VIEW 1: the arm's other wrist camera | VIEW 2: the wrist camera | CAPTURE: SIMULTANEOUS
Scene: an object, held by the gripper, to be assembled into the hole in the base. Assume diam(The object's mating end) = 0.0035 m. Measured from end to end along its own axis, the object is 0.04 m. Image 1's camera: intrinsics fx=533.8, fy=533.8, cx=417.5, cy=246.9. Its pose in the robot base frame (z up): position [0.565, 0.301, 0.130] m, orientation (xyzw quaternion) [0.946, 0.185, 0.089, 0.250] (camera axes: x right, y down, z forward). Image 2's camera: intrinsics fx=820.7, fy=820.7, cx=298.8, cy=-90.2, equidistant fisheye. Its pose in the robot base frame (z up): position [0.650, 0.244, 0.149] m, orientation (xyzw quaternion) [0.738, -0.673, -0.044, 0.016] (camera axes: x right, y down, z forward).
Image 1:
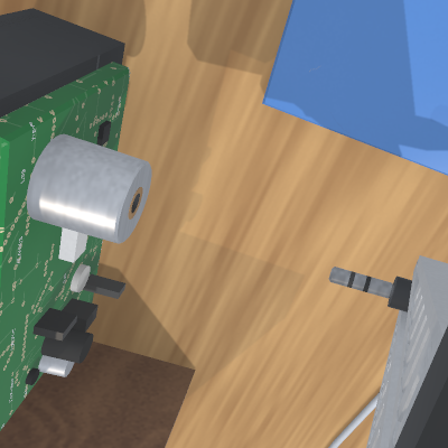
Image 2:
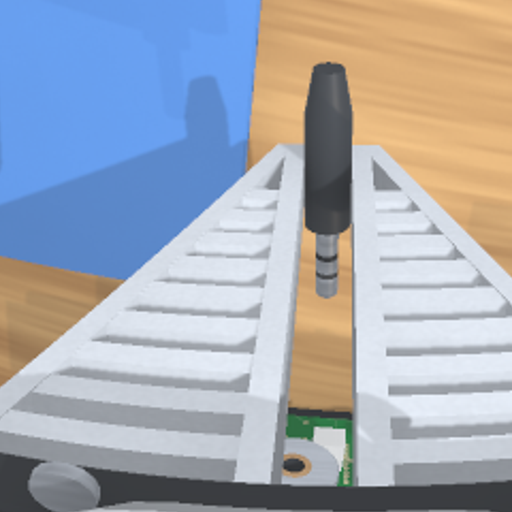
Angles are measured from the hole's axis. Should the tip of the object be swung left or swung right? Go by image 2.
It should be swung left.

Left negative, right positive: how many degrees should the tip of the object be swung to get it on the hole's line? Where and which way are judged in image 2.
-4.9°

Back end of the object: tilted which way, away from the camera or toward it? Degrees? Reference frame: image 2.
Toward the camera, 6.4°

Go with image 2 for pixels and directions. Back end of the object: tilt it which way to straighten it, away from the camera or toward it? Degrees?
Away from the camera, 6.4°

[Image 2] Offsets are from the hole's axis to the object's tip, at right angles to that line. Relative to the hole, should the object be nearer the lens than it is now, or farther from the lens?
Farther

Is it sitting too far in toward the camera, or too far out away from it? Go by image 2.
Too far in toward the camera
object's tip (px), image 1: (330, 273)
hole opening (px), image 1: (135, 203)
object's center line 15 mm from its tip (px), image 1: (396, 292)
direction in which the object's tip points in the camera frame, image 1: [-0.95, -0.28, -0.13]
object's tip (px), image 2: (326, 293)
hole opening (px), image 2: (293, 465)
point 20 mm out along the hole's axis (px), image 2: (303, 385)
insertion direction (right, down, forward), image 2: [-0.09, 0.99, 0.09]
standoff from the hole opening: 41 mm
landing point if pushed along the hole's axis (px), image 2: (303, 469)
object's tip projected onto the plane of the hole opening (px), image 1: (132, 213)

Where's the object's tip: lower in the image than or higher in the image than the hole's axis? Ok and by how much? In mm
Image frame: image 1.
lower, 2 mm

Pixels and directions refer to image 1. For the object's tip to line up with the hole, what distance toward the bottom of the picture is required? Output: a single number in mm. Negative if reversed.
-2
